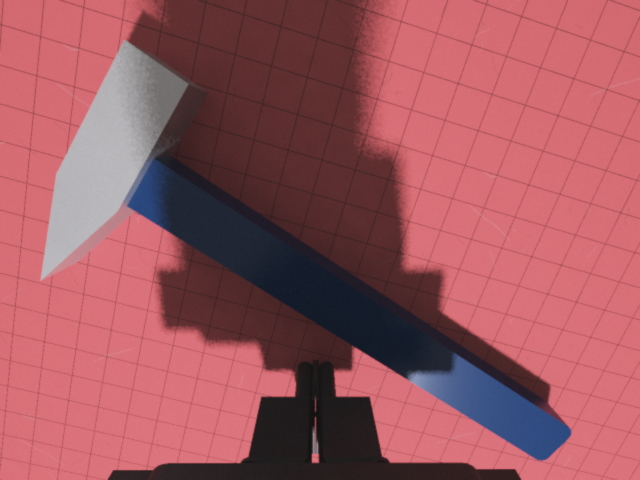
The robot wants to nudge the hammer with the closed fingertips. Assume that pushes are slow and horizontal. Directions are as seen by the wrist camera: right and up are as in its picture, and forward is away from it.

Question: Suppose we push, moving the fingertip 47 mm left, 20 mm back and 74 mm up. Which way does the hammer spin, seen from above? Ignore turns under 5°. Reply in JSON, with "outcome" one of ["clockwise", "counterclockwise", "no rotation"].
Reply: {"outcome": "counterclockwise"}

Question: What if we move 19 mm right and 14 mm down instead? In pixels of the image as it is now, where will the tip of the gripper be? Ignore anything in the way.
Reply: [359, 418]

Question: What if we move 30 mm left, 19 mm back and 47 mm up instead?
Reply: [234, 276]

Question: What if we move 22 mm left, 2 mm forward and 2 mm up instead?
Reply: [263, 377]
